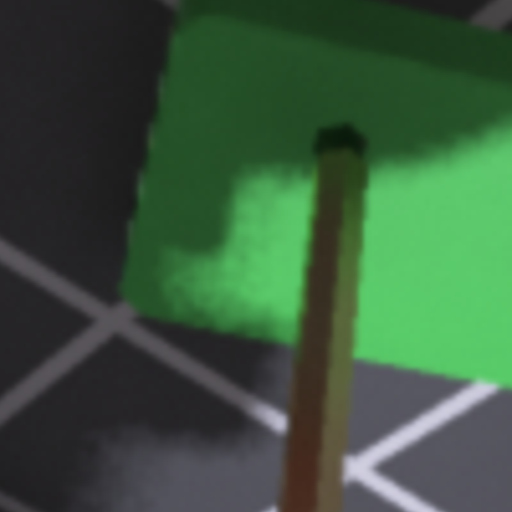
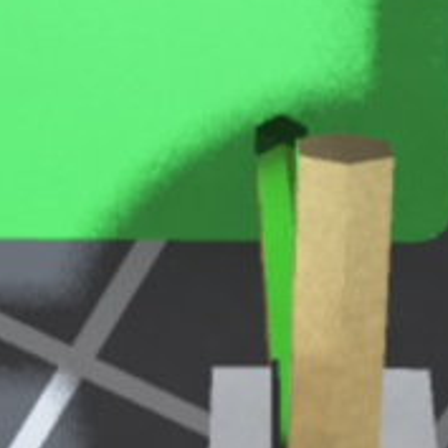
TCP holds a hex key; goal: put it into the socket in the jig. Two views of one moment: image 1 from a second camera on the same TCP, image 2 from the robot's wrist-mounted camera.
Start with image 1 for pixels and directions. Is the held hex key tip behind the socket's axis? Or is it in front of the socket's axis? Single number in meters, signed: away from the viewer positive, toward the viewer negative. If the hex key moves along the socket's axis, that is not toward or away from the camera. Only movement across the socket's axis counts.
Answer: -0.0013
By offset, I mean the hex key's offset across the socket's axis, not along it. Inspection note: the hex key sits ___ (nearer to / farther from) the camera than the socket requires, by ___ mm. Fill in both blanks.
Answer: Nearer to, 1.3 mm
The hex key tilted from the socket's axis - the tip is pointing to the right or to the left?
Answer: right
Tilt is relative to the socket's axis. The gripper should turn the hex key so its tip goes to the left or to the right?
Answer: So the tip goes to the left.
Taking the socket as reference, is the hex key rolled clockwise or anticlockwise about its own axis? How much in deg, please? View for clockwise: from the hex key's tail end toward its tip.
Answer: 0.6° clockwise
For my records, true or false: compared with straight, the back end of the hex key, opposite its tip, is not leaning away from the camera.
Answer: False
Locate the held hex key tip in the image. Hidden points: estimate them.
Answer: (341, 166)
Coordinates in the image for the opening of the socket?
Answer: (340, 146)
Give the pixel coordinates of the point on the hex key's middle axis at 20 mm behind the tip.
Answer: (327, 310)
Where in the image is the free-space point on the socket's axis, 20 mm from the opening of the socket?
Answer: (336, 273)
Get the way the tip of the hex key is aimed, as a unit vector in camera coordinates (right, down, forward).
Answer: [0.06, -0.83, 0.55]
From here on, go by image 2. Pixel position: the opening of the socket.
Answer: (281, 140)
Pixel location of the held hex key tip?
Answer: (282, 169)
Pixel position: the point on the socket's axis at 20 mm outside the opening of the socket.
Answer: (282, 218)
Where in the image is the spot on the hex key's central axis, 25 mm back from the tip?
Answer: (291, 252)
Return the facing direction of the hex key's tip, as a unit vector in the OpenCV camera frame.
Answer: [-0.10, -0.31, 0.95]
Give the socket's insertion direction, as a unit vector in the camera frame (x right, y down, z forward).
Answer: [-0.07, -0.40, 0.91]
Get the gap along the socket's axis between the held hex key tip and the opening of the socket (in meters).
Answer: 0.0049
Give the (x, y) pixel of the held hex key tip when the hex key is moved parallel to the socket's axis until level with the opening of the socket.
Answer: (282, 151)
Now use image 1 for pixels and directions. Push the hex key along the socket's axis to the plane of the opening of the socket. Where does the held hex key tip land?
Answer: (341, 137)
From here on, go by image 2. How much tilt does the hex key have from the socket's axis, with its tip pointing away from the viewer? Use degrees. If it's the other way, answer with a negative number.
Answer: 5.5
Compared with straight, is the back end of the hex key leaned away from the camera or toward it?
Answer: Toward the camera
